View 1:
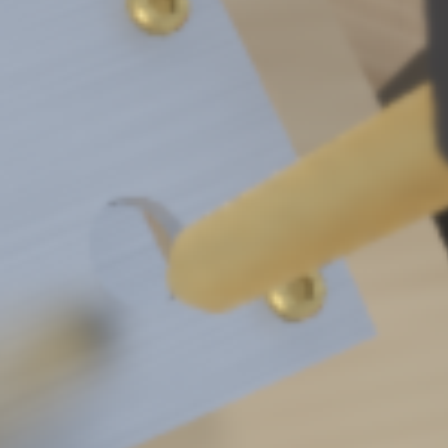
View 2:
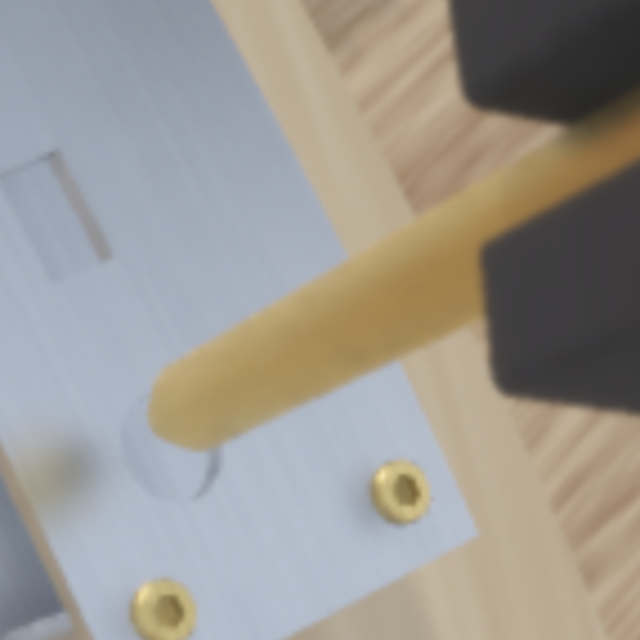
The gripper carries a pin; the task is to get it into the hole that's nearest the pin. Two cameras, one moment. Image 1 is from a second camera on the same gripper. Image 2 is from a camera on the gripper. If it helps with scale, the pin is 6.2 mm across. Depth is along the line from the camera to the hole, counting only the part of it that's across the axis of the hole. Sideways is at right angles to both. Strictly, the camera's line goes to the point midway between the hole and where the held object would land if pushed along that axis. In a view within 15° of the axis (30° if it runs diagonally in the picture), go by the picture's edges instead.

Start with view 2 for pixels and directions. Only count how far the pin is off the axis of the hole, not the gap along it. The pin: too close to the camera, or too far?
Too close

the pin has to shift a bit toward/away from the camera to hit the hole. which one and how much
away, 3.4 mm

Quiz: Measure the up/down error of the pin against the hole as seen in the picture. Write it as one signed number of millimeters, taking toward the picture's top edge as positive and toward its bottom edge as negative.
+1.8 mm

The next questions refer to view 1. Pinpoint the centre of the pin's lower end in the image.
(189, 279)

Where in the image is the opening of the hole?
(140, 251)

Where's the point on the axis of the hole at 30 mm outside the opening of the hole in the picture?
(342, 131)

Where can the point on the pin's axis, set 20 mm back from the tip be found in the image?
(329, 204)

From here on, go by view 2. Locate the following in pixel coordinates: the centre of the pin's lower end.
(169, 417)

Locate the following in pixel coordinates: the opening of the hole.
(171, 446)

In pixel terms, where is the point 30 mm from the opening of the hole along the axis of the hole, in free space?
(382, 340)

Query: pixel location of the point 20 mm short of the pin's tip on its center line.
(310, 342)

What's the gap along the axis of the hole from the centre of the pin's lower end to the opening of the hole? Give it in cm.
0.79 cm

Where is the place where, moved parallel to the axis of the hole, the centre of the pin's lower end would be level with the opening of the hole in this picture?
(123, 442)

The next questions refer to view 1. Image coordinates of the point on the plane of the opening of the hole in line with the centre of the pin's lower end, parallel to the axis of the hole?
(142, 304)
